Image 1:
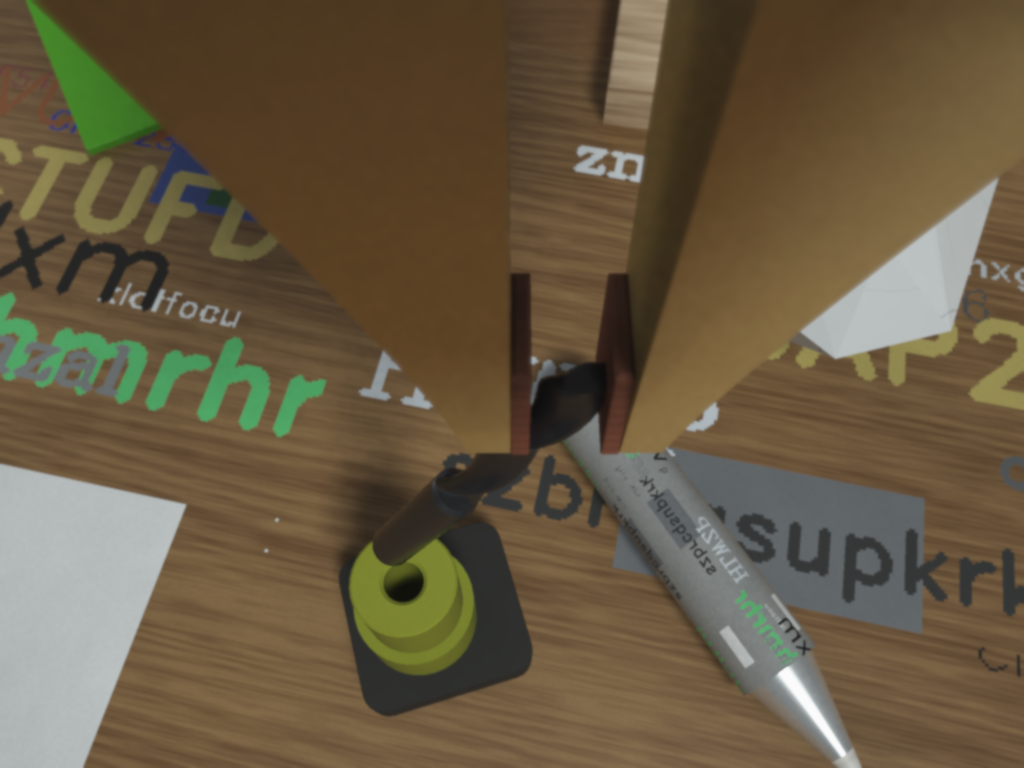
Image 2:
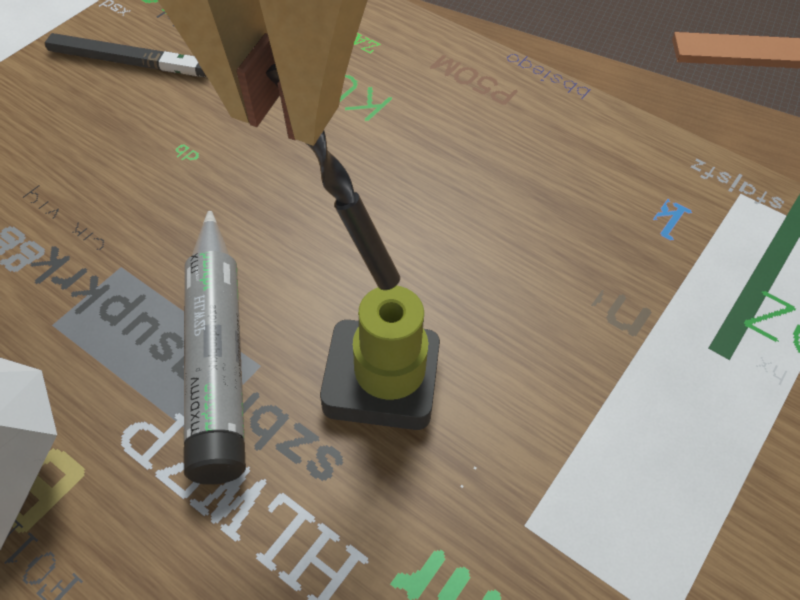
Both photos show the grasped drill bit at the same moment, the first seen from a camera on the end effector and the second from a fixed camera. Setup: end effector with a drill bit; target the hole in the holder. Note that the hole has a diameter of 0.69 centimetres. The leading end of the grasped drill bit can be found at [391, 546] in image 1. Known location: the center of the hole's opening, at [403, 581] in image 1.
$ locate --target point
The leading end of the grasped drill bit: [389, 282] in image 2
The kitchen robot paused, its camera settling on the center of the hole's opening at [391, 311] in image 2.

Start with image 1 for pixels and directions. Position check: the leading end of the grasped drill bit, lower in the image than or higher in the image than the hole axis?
Higher

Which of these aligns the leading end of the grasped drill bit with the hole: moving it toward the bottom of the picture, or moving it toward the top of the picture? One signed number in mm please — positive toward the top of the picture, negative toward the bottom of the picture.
-2

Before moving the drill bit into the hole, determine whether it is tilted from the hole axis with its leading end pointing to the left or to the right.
Left

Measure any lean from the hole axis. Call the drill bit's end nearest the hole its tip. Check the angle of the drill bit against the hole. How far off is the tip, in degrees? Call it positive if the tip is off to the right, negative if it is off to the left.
-23.5°
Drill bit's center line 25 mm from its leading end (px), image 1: [445, 500]
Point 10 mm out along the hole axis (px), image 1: [396, 567]
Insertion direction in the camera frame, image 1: [0.00, 0.43, 0.90]
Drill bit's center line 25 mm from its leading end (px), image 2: [352, 212]
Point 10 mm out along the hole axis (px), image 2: [391, 290]
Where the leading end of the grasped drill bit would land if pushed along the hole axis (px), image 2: [389, 316]
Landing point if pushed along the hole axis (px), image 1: [403, 571]

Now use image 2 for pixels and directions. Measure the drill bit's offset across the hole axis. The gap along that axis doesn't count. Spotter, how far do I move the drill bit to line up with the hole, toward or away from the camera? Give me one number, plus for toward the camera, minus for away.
-2 mm

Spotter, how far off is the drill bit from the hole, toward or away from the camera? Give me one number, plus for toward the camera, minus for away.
+2 mm
